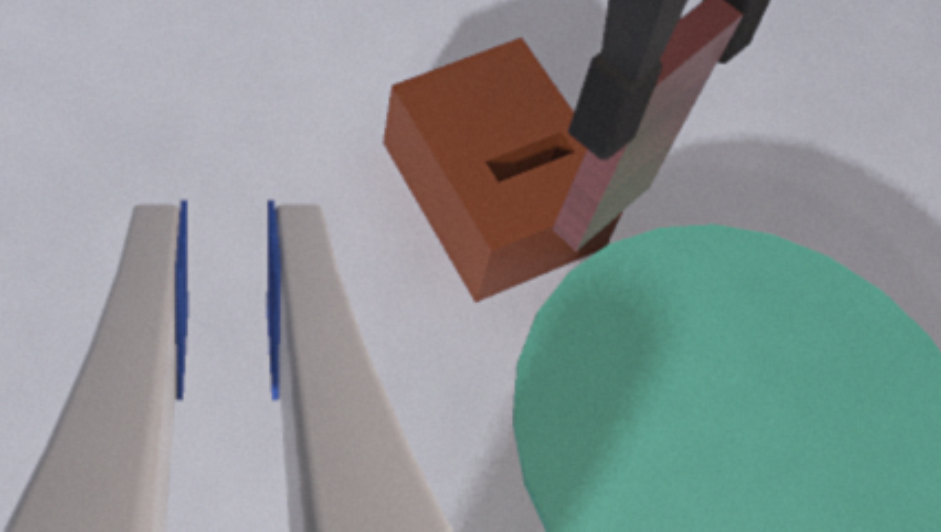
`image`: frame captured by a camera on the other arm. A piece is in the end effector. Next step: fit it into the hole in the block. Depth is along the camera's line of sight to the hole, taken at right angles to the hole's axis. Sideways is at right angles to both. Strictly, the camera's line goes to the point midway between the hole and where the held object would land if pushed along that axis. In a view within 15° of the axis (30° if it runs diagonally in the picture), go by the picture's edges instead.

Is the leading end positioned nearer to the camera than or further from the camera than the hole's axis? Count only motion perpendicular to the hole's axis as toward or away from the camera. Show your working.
Leading end at [601, 208], hole at [530, 156]
Gap along the axis ≈ 55.8 mm
Pushed straight in, it lands at [547, 333]
Its miss has a component of 157.7 px nearer to the camera
Scale that way ≈ 3.84 px/mm
Offset = 157.7 / 3.84 = 41.1 mm
Answer: Nearer
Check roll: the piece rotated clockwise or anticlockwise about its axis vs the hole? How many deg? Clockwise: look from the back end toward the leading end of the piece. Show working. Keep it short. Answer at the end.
Across its leading end, its midline runs from [589, 198] to [613, 219]
Matched to the hole, that would run from [593, 196] to [609, 221]
So it's rolled about 16° anticlockwise
Answer: Anticlockwise, 16°
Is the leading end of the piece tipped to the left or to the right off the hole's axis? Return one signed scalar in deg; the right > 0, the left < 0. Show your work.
Leading end at [601, 208]
50 mm back along its center line: [677, 53]
If it were straight, that would be at [670, 50]
The difference has a component of 8.2 px to the right
At about 6.91 px/mm, that's 8.2 / 6.91 = 1.2 mm
Its back end leans asin(1.2 / 50) = 1° that way, so its leading end points to the left
Answer: -1
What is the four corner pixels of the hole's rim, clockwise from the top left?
[485, 161], [561, 131], [575, 152], [498, 182]
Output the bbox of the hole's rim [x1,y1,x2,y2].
[485, 131, 575, 182]
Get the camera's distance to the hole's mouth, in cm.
32.0 cm
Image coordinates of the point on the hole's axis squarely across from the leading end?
[576, 15]
